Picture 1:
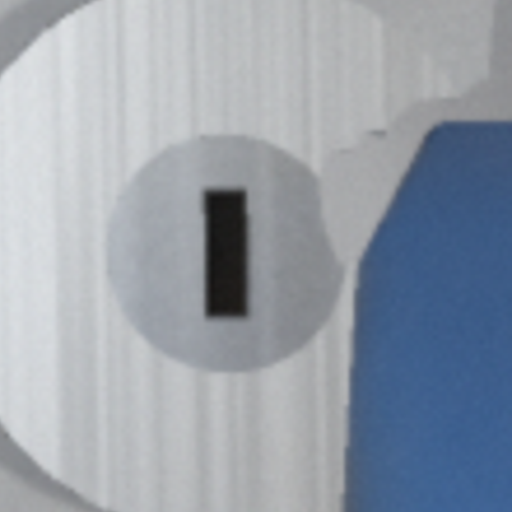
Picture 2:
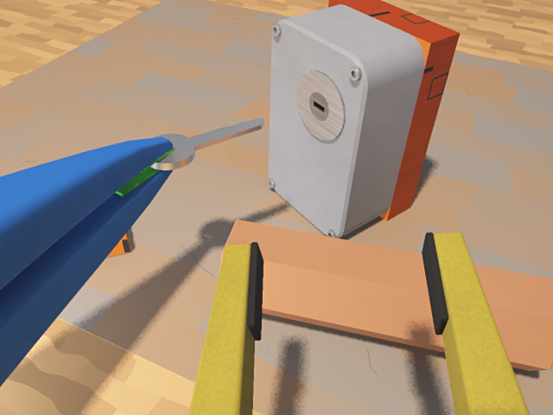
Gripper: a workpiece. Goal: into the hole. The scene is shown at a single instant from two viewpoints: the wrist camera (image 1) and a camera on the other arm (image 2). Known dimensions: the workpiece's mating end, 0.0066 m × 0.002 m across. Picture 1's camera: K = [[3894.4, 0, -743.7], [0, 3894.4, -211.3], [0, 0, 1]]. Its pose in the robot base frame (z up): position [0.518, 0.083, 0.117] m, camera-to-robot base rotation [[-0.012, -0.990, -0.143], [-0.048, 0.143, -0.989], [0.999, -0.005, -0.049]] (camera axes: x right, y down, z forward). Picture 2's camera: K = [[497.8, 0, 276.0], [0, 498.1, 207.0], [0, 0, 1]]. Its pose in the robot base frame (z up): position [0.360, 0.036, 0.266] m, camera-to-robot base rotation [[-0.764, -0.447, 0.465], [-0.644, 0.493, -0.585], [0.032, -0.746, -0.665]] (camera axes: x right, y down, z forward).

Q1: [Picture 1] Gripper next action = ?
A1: Tilt the workpiece's tail end 4° toward the bottom of the picture, pivoting on its tip. Move the workpiece 4.0 mm toward the bottom of the picture. Then guide it straight in.
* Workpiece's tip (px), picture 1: x=341, y=192
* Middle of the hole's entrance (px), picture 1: x=226, y=253
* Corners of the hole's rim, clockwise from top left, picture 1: x=202, y=187, x=247, y=187, x=249, y=319, x=205, y=319
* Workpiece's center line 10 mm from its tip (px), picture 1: x=393, y=183
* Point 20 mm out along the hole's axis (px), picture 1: x=309, y=271
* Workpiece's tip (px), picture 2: x=263, y=121
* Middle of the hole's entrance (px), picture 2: x=319, y=106
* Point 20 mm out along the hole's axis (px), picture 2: x=281, y=120
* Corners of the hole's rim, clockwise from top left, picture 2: x=313, y=100, x=324, y=107, x=324, y=112, x=313, y=105
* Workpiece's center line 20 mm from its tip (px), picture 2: x=219, y=135
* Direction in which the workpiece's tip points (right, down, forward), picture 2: [0.83, -0.35, 0.43]
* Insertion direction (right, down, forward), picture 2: [0.79, -0.38, 0.47]
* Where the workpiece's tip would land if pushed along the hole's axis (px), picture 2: x=313, y=102
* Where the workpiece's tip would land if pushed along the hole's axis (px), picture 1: x=228, y=178
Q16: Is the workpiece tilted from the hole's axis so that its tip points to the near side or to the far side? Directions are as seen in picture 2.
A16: Near side
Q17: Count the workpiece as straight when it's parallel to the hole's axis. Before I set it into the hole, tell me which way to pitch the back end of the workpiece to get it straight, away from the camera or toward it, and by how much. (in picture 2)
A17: Toward the camera by 3°
